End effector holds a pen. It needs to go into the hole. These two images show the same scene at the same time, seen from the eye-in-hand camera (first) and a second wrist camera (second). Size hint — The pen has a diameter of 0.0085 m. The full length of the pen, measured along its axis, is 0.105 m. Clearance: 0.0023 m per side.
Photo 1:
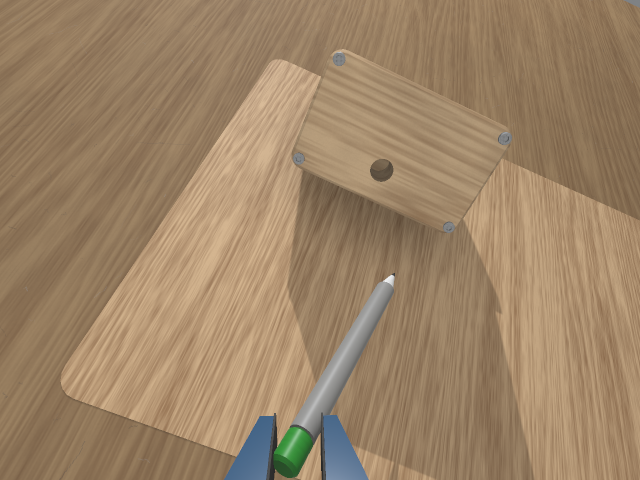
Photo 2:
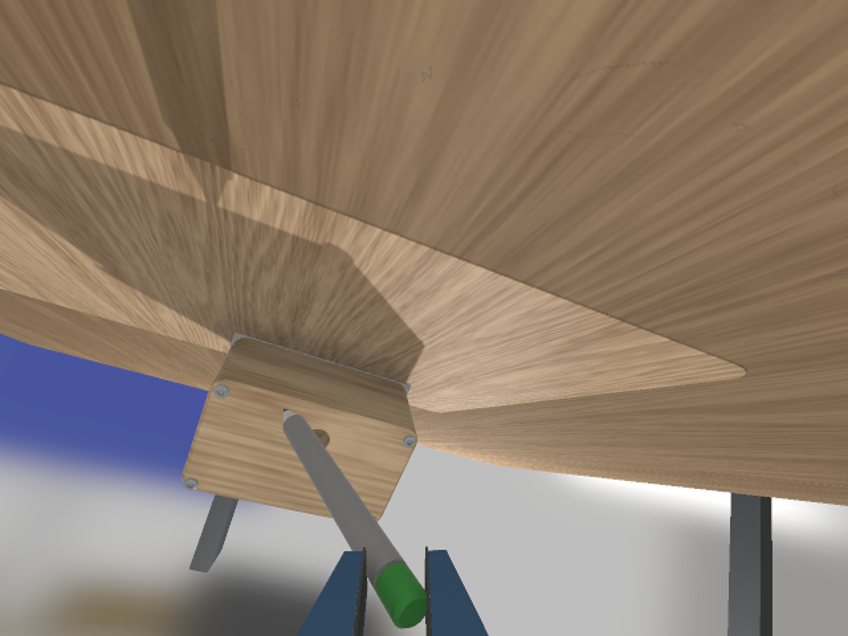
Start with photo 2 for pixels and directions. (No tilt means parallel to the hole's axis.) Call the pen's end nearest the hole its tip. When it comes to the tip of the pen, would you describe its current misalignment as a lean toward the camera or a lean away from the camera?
Away
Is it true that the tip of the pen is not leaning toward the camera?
Yes
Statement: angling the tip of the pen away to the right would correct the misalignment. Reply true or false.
true
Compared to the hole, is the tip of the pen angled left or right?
Left.
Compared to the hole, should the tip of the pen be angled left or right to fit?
Right.
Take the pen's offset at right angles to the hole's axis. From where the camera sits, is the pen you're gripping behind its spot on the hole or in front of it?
In front
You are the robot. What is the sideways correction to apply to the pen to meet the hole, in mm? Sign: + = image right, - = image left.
+15.4 mm
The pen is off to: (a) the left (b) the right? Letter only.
a
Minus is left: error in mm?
-15.4 mm
